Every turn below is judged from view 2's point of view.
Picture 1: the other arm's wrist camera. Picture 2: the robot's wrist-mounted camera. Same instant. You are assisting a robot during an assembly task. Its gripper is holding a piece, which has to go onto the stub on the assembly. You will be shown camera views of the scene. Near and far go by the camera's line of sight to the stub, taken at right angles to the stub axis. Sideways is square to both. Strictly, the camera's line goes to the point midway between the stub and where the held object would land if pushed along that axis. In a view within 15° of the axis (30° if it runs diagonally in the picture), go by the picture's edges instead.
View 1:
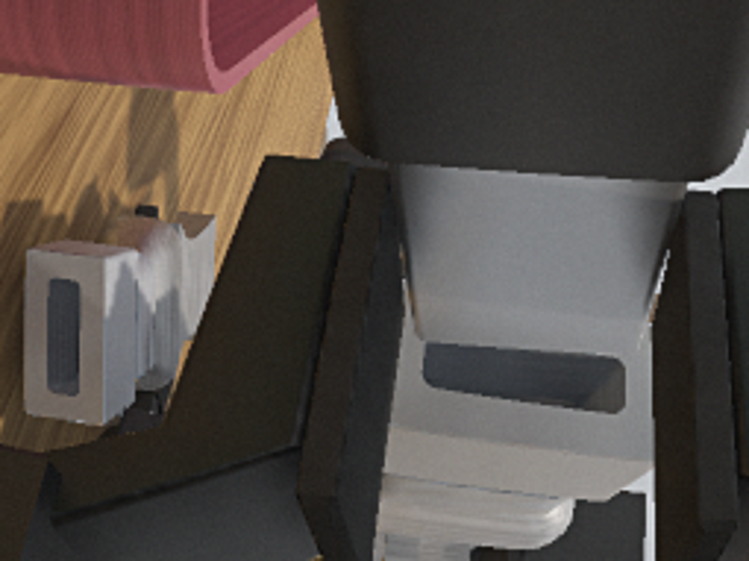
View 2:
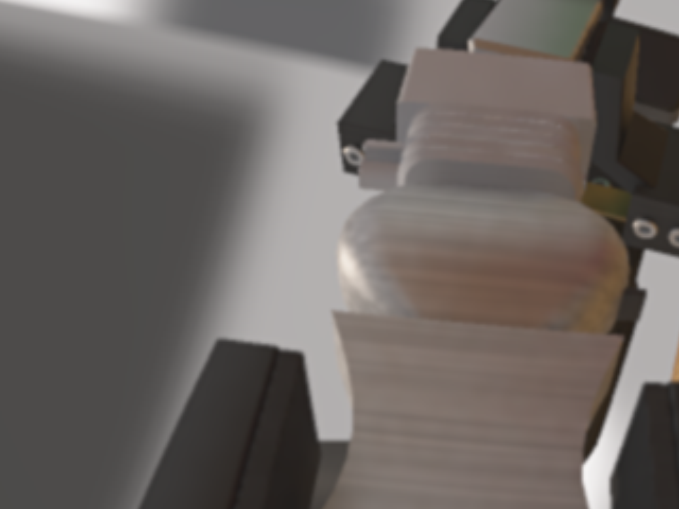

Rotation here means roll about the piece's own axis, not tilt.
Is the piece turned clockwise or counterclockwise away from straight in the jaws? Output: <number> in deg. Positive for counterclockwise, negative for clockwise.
0
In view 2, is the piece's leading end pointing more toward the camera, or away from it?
away
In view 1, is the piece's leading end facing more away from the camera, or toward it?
toward
